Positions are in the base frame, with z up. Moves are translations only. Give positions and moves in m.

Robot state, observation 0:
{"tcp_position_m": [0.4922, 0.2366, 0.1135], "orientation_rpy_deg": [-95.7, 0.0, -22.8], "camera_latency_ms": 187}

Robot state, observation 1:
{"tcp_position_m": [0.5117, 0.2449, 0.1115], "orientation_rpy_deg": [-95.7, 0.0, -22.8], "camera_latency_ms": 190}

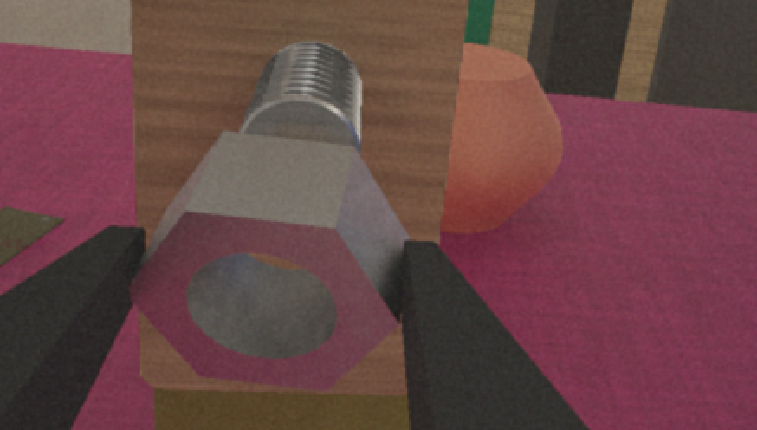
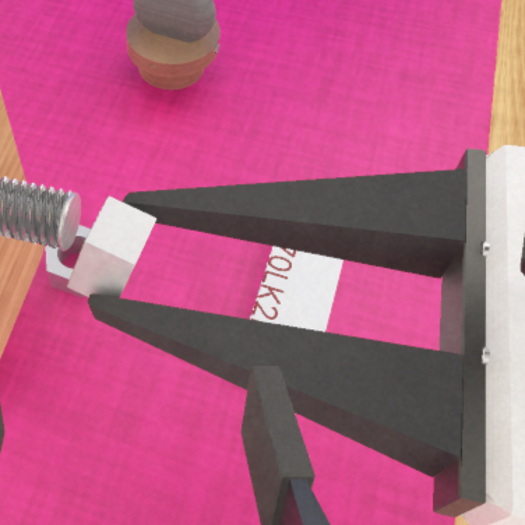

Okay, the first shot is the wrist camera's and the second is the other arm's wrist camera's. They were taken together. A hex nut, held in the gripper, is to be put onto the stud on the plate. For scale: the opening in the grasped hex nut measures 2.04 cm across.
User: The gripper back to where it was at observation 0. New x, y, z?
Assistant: [0.4922, 0.2366, 0.1135]
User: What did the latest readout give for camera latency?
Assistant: 190 ms
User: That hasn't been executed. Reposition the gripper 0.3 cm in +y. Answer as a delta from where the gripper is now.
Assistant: [0.0000, 0.0030, 0.0000]
